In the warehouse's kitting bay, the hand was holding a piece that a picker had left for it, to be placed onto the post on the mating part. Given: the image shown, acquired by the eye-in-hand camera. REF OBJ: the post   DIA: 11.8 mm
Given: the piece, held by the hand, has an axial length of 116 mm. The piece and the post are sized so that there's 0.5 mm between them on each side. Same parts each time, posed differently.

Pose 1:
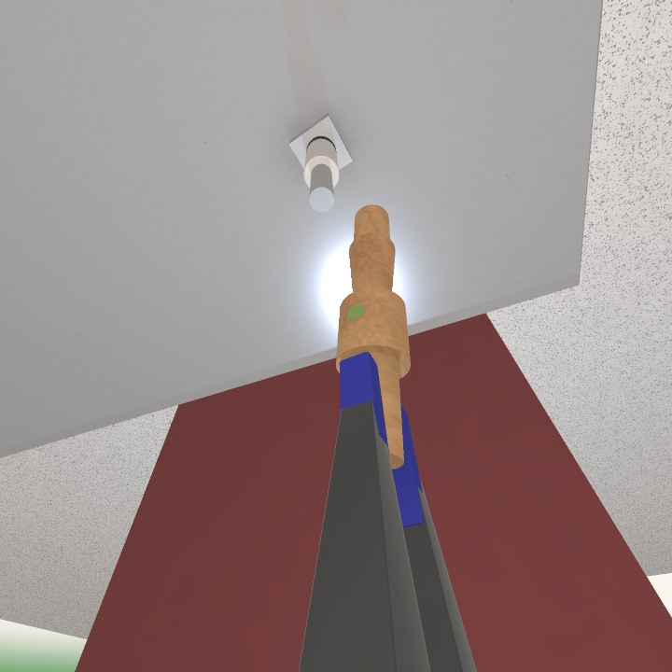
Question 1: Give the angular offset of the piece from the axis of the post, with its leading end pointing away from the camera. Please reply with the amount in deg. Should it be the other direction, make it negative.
-12
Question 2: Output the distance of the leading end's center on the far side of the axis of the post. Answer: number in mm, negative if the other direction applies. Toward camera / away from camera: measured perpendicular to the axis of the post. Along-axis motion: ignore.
12.8
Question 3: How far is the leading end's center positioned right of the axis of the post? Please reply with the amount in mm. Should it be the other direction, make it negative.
21.9
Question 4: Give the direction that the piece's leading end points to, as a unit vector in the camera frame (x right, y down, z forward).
[0.06, -0.80, 0.60]

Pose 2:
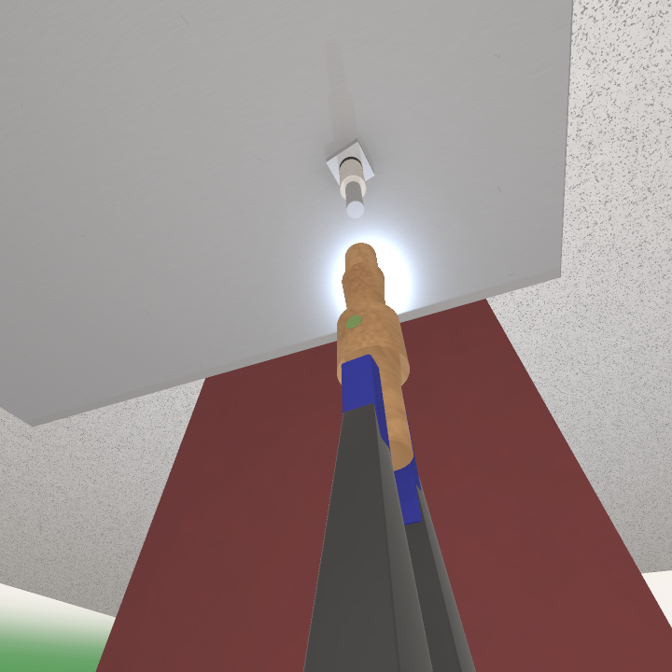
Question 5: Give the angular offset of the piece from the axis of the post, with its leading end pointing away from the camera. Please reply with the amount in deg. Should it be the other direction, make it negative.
0
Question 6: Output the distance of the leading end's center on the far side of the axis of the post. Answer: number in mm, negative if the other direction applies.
0.0
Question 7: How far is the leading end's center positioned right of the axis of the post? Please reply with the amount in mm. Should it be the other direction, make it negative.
-0.1
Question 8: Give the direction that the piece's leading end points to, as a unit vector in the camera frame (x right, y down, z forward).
[0.00, -0.65, 0.76]

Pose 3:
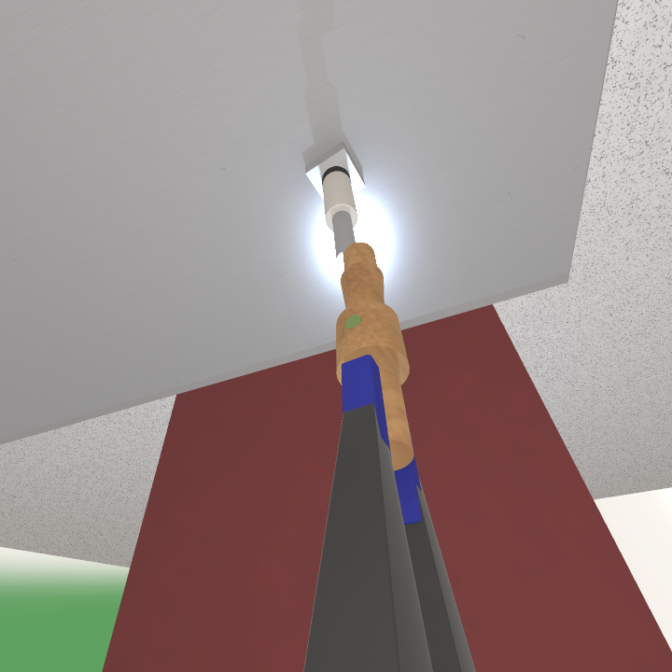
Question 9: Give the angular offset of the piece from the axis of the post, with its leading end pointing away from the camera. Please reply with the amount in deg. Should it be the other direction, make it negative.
9
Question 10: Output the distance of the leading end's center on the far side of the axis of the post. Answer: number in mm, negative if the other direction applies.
-1.8
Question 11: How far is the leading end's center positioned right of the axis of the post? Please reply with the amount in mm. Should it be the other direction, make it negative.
6.4
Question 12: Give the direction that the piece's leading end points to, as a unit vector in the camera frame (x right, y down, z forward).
[-0.01, -0.65, 0.76]

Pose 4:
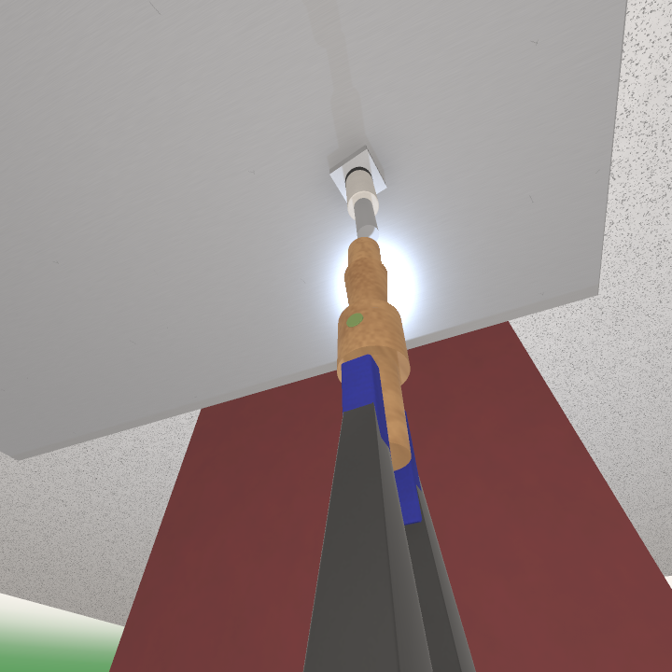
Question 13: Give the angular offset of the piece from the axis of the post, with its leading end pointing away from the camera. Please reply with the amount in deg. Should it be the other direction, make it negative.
-1
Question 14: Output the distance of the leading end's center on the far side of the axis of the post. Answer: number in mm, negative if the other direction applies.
2.8
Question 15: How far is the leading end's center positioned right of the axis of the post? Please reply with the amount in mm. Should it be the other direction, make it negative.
-3.6
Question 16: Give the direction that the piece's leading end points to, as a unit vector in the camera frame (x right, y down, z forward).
[0.02, -0.67, 0.74]

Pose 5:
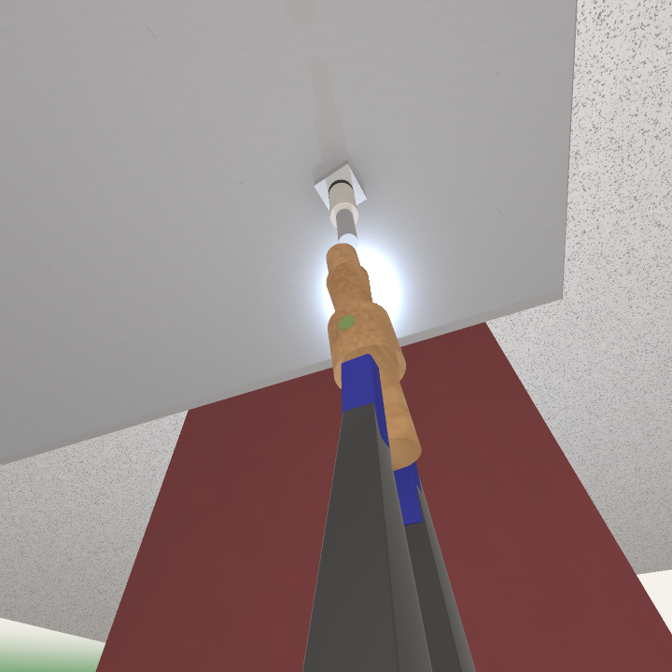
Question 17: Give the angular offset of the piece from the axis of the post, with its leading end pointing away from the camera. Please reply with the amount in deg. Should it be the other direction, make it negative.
-1
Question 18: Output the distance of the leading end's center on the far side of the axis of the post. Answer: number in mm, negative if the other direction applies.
-5.9
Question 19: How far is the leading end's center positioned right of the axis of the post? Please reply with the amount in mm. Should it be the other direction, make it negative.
-4.7
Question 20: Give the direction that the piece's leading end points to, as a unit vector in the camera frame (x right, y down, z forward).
[-0.11, -0.64, 0.76]

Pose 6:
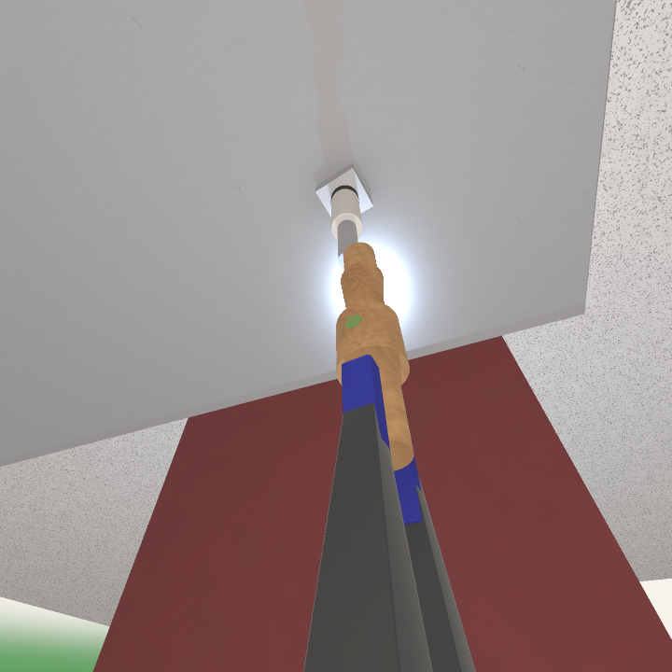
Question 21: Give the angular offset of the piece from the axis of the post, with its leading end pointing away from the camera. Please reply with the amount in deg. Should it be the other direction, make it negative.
0
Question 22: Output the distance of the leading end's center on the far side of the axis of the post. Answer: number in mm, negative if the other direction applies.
-2.2
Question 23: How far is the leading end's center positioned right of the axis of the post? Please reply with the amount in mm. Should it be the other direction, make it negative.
5.4
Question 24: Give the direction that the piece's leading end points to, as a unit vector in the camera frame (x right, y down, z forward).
[-0.01, -0.65, 0.76]

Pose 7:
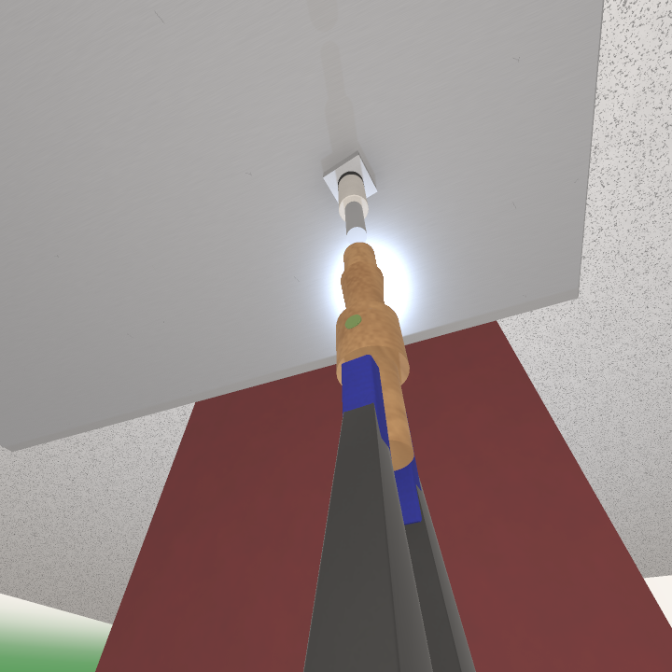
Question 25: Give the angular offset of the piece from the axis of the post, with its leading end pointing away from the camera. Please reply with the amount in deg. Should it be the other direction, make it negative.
0
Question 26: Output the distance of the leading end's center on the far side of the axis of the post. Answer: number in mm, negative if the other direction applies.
0.0
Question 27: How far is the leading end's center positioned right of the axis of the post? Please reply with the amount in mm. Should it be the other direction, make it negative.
0.0
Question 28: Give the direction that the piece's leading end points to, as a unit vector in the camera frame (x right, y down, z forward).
[-0.01, -0.65, 0.76]

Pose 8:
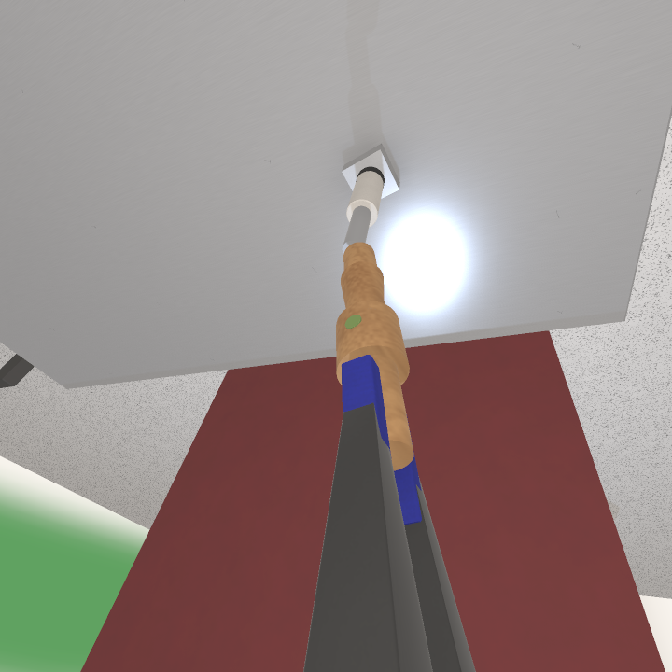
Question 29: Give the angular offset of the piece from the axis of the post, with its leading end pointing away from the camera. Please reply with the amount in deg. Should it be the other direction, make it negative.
7
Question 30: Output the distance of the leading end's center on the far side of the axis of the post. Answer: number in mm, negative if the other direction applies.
-2.3
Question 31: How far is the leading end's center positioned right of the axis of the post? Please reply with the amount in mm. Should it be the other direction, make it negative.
4.0
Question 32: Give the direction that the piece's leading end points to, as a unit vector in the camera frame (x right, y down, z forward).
[-0.01, -0.65, 0.76]
